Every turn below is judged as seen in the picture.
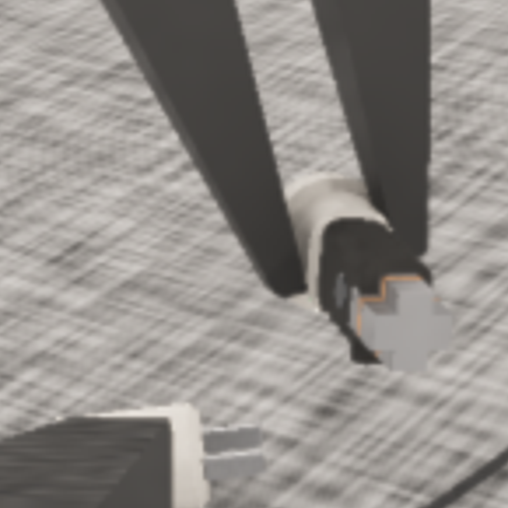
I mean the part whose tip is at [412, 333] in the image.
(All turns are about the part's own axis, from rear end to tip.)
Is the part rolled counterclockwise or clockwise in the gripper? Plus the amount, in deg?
Clockwise, 18°
